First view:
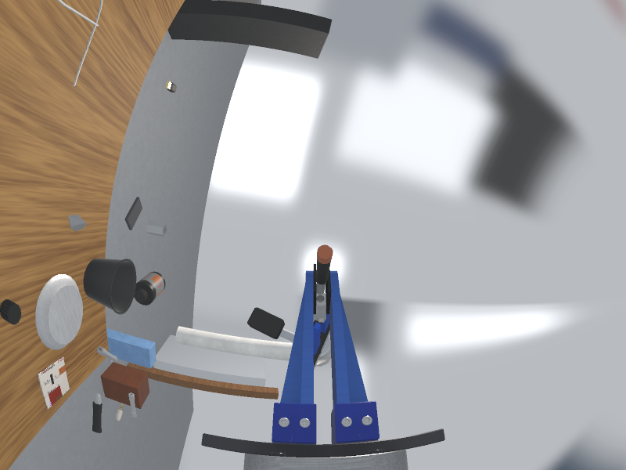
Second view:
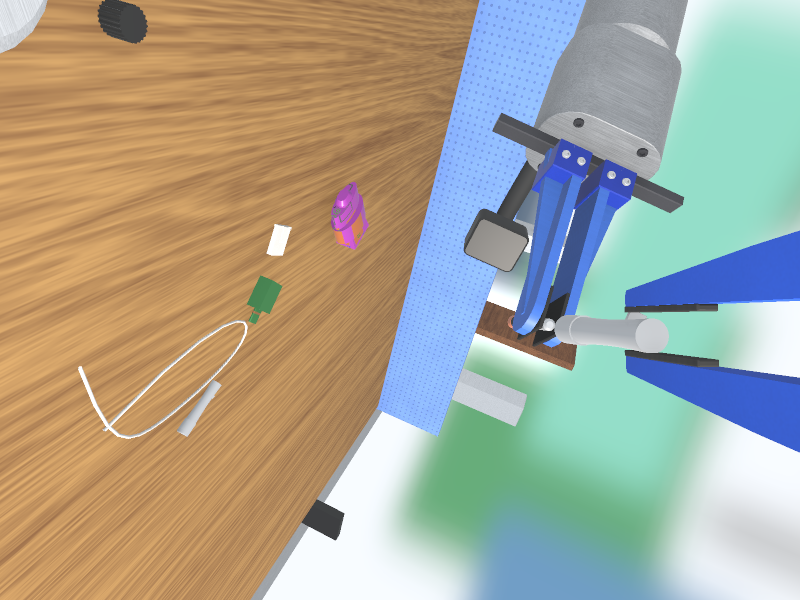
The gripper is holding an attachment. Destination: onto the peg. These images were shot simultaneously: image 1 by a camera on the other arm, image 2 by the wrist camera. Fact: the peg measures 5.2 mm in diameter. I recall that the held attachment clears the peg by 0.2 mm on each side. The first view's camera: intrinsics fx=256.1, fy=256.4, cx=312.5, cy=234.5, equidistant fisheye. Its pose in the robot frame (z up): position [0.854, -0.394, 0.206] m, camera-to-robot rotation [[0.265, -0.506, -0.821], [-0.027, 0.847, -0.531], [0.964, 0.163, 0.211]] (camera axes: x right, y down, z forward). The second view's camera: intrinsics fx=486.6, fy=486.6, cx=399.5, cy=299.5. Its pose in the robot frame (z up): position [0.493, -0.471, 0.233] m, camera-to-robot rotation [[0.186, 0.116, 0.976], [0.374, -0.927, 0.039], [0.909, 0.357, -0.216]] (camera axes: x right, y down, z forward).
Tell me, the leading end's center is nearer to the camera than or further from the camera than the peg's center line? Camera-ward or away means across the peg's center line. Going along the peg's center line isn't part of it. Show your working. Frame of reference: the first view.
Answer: The first view: leading end at [320, 298], peg at [320, 291]
The second view: leading end at [567, 329], peg at [549, 324]
Let g be the gap along the axis, d the offset away from the first view's camera, and s the offset to the right in the first view
s ≈ 0.8 mm
In the first view it looks 5.0 mm out along the axis: 0.34 g - 0.94 d + 0.01 s = 5.0
In the second view it looks 1.1 mm across the axis (down is positive): 0.98 d + 0.19 s = 1.1
Solving: g = 17.4 mm, d = 1.0 mm
=> Further
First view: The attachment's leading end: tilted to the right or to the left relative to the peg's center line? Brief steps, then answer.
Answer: Leading end at [320, 298]
50 mm back along its center line: [320, 316]
If it were straight, that would be at [317, 315]
The difference has a component of 2.8 px to the right
At about 1.13 px/mm, that's 2.8 / 1.13 = 2.5 mm
Its tail end leans asin(2.5 / 50) = 3° that way, so its leading end points to the left
=> Left
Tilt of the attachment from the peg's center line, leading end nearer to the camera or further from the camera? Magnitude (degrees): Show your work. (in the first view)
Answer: Leading end at [320, 298]
50 mm back along its center line: [320, 316]
If it were straight, that would be at [317, 315]
The difference has a component of 0.8 px nearer to the camera
At about 1.08 px/mm, that's 0.8 / 1.08 = 0.7 mm
Its tail end leans asin(0.7 / 50) = 1° that way, so its leading end points further from the camera
=> 1° further
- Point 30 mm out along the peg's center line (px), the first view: [318, 304]
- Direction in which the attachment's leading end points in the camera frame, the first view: [-0.03, -0.55, -0.84]
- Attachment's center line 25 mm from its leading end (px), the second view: [600, 331]
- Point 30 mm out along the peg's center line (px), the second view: [579, 327]
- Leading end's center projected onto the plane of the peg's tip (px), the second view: [551, 327]
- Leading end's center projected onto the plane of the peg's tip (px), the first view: [321, 290]
